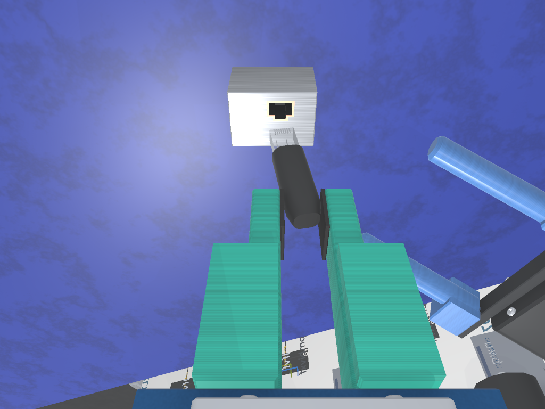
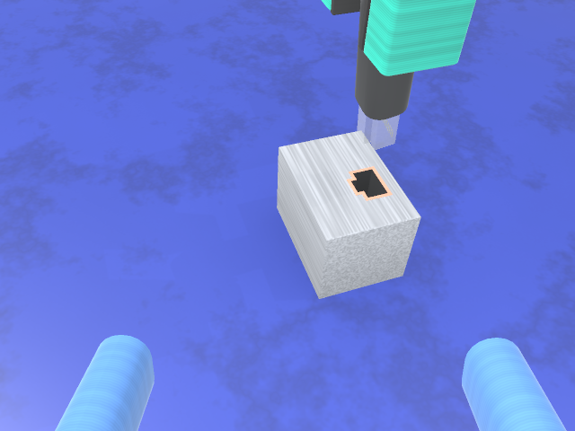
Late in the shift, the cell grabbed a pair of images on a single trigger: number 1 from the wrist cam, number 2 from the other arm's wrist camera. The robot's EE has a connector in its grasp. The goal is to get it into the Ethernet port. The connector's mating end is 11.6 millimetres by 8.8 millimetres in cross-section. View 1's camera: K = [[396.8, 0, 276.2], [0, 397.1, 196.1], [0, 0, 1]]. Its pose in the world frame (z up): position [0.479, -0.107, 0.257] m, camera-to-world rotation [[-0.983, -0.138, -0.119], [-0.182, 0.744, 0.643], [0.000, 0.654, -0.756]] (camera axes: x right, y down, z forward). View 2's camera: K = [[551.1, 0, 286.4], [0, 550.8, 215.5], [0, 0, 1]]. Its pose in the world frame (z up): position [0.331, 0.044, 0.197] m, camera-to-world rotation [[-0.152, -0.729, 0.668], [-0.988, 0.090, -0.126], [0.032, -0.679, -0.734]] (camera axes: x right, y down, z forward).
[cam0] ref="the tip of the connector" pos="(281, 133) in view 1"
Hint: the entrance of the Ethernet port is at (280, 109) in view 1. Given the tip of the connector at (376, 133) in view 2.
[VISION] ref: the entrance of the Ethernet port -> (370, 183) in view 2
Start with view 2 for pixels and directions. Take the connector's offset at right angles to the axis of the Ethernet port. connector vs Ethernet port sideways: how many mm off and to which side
1.0 mm, left

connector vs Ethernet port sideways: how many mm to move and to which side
1.0 mm, right

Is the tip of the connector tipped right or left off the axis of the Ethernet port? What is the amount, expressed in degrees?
Right, 2 degrees

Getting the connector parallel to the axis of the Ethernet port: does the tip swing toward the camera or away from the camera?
Toward

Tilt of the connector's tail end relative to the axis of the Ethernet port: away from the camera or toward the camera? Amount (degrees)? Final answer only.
Toward, 14 degrees

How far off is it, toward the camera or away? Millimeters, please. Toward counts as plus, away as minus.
+0.9 mm

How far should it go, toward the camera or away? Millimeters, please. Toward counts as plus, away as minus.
-0.9 mm
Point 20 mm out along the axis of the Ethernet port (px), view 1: (280, 129)
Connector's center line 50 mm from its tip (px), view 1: (304, 214)
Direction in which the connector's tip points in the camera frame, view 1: [-0.18, -0.76, 0.62]
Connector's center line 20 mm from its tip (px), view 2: (382, 87)
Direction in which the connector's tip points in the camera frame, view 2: [0.06, 0.49, 0.87]
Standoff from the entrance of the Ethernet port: 21.8 mm
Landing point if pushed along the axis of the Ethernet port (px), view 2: (366, 184)
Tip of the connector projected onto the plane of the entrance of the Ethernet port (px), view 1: (280, 111)
